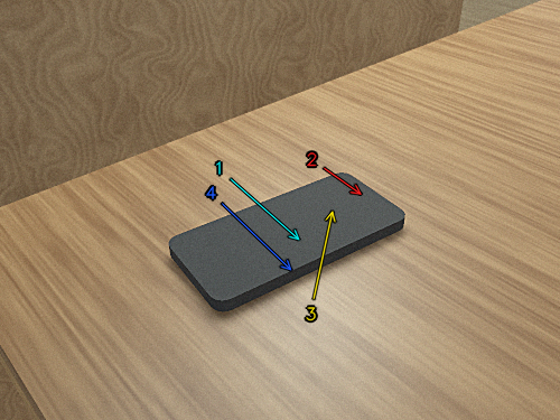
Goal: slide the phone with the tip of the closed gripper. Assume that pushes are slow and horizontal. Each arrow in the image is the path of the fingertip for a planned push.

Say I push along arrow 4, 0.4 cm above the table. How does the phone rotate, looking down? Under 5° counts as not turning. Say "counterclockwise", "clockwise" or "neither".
counterclockwise
